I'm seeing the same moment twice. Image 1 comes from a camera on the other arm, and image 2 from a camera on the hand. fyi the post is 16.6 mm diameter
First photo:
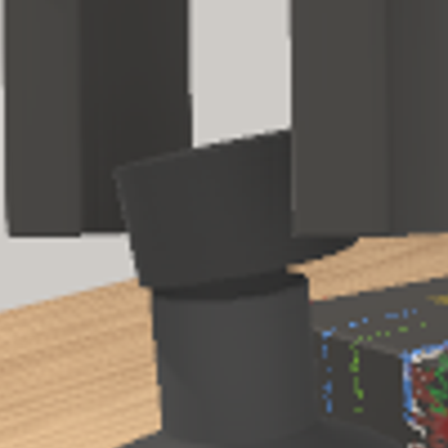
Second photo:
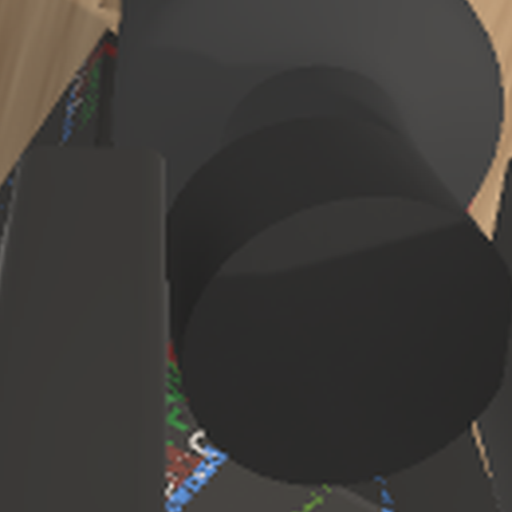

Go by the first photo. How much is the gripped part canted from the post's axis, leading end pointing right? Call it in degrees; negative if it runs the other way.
7
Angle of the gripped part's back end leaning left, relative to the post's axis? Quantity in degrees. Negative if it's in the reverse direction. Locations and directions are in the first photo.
7
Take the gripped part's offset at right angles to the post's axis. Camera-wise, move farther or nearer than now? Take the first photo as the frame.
Farther
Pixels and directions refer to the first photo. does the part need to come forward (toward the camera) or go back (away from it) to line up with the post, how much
back, 1.3 mm
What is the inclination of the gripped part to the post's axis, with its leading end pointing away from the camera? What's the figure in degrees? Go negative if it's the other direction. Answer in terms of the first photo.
-4
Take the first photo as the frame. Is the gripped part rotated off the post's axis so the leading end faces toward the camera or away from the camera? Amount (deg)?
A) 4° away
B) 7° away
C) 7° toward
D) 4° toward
D
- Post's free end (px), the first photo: [228, 282]
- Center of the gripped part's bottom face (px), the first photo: [249, 263]
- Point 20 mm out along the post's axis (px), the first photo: [212, 90]
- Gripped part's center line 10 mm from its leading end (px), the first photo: [228, 168]
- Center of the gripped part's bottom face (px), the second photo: [305, 253]
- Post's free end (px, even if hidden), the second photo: [336, 239]
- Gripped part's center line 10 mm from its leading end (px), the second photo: [342, 328]
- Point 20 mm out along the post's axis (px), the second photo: [378, 403]
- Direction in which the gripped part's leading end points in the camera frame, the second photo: [-0.13, -0.42, 0.90]
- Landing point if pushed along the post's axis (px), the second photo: [303, 239]
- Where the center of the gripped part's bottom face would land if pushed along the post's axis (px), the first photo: [250, 283]
